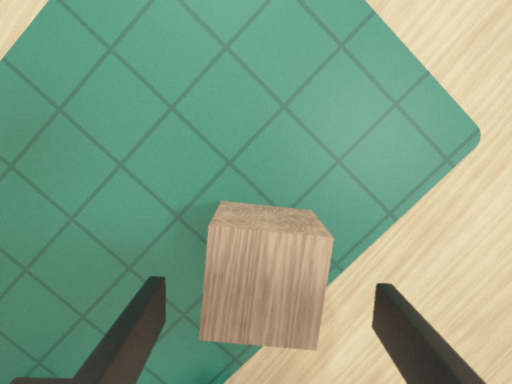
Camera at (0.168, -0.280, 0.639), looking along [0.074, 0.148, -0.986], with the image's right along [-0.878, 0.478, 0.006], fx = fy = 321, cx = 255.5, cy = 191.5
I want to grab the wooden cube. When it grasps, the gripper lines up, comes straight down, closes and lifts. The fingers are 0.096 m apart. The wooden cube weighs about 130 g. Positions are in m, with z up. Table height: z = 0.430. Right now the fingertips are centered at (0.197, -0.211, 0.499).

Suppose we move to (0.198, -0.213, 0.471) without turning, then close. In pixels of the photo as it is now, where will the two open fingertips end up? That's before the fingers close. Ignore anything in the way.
(177, 270) and (351, 275)

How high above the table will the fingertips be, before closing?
0.041 m

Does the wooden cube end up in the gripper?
Yes

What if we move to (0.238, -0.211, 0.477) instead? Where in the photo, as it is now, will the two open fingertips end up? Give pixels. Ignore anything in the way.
(112, 312) and (289, 317)

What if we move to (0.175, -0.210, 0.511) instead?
(206, 290) and (432, 297)
